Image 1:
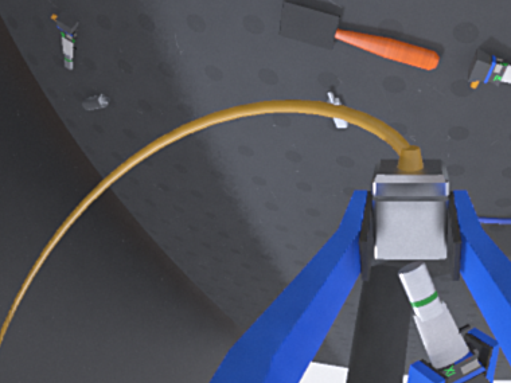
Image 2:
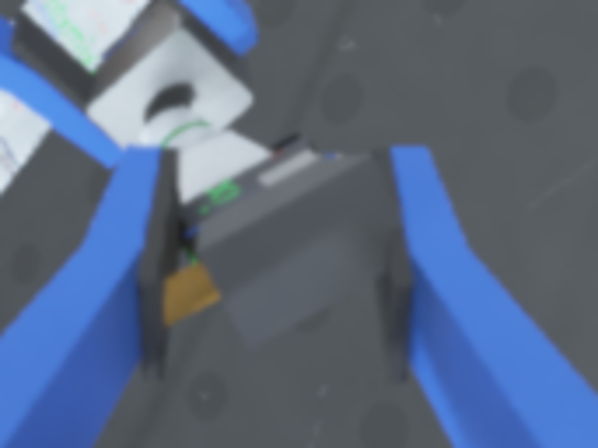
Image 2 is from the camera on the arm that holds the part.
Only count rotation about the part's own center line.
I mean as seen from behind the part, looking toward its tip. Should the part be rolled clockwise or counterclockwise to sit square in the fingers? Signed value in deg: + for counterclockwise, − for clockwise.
-26
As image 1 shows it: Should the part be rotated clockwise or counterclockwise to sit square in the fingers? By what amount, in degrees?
counterclockwise, 26°
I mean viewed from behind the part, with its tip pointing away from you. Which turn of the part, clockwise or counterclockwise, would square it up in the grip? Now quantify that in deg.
clockwise, 26°
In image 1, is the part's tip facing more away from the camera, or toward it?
toward
